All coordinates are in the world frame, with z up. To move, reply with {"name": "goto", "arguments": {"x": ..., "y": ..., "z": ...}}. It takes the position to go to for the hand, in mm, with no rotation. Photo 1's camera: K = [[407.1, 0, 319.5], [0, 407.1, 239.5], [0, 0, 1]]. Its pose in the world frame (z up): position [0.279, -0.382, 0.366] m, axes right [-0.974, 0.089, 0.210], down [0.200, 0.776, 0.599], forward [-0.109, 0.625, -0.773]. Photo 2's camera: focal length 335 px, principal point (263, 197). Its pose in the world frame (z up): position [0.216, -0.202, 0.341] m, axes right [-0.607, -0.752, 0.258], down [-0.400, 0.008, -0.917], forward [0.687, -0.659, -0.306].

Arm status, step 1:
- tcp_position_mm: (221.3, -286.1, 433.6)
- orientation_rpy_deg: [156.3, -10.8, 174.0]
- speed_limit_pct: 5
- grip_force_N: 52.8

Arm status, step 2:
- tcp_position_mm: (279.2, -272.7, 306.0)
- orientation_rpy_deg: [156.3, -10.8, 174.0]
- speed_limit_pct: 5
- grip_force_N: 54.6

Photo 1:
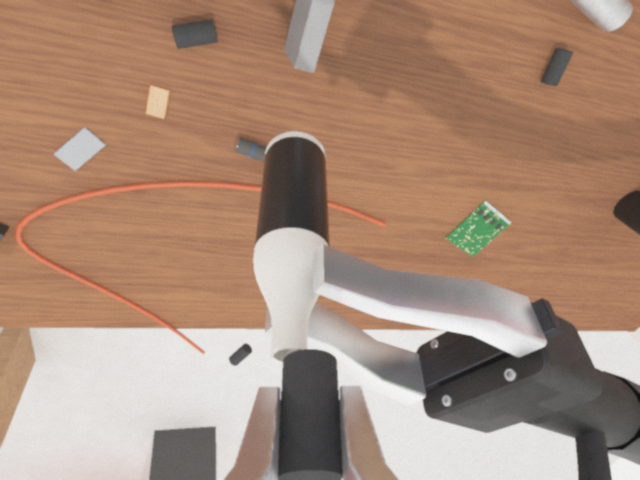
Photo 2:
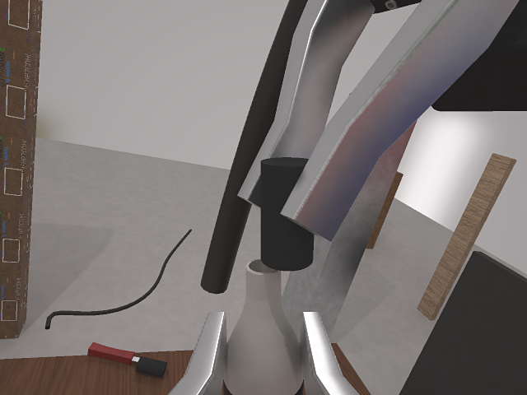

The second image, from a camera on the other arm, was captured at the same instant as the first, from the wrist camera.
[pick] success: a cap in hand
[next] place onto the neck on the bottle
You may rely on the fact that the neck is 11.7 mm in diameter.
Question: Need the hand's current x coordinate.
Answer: 279.2

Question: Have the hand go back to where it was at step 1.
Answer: {"name": "goto", "arguments": {"x": 221.3, "y": -286.1, "z": 433.6}}
